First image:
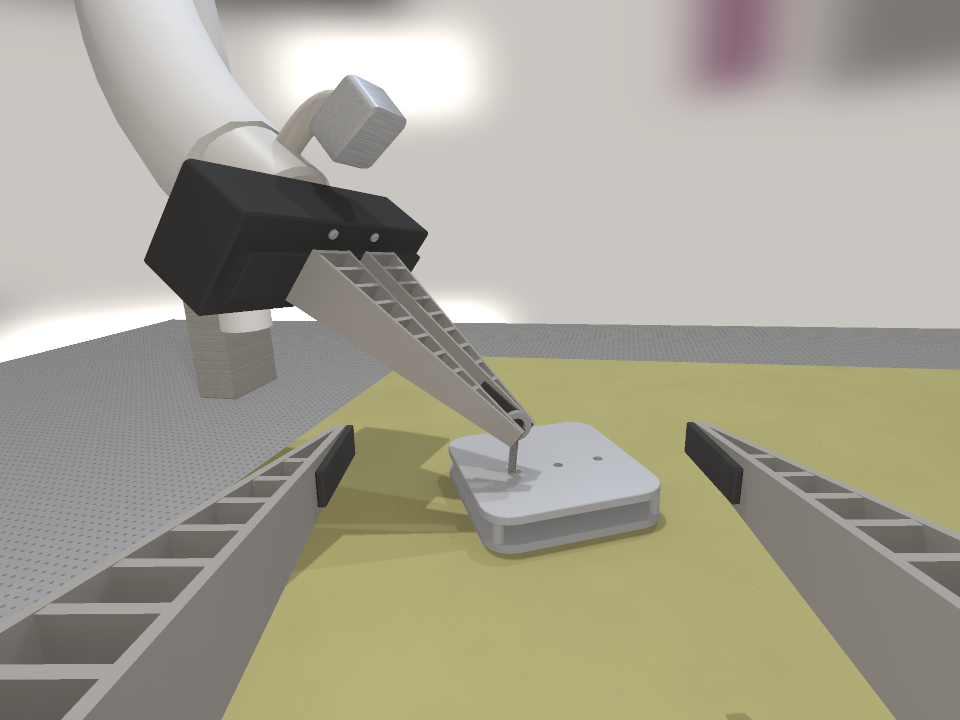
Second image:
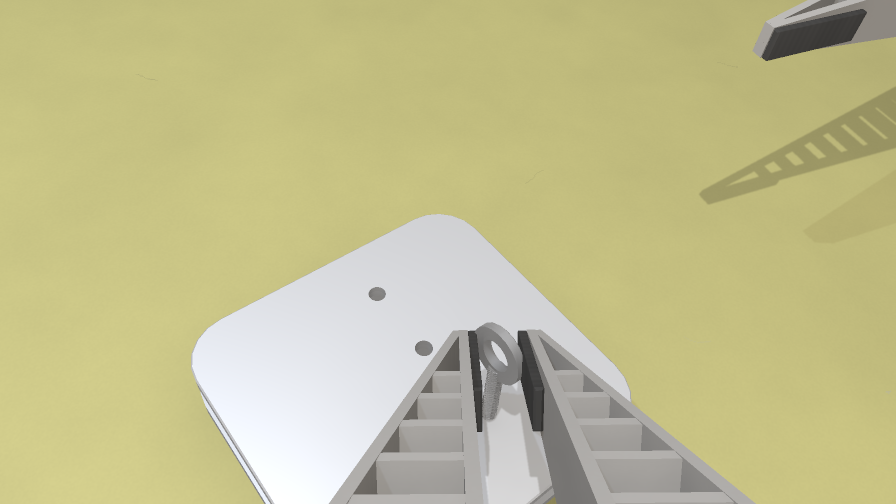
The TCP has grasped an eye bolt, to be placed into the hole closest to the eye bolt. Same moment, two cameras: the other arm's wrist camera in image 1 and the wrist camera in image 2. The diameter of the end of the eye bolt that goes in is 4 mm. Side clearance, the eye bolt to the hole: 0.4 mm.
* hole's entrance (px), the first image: (516, 471)
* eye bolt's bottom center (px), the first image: (511, 471)
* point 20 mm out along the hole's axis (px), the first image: (515, 432)
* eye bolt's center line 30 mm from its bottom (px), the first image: (517, 413)
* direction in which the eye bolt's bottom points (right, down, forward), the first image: [-0.08, 0.96, 0.28]
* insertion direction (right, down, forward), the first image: [0.04, 0.97, 0.26]
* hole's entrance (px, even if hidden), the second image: (476, 408)
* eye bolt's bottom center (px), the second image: (488, 413)
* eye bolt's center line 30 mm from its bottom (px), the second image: (502, 335)
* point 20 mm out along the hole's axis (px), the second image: (486, 367)
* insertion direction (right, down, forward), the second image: [-0.09, 0.64, 0.77]
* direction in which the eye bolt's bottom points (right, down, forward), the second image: [-0.06, 0.72, 0.69]
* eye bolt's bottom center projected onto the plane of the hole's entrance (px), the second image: (487, 415)
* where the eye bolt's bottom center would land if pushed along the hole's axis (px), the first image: (511, 473)
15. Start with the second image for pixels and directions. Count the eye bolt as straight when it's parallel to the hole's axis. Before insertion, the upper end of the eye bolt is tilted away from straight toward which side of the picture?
Left
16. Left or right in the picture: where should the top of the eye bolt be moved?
Right
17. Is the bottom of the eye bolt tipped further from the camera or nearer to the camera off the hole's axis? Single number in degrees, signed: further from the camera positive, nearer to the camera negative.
-6
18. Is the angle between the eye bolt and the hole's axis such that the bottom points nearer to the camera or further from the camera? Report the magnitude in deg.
nearer, 6°
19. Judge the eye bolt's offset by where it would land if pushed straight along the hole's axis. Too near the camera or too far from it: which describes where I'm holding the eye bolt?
Too near the camera.
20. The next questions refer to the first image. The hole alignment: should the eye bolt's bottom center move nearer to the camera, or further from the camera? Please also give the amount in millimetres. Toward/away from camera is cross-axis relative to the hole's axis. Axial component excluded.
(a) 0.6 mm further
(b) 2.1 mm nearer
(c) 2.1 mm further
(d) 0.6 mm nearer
c
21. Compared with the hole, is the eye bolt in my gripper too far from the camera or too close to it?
It's too close to the camera.
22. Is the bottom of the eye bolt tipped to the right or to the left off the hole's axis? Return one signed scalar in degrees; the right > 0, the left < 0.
-7
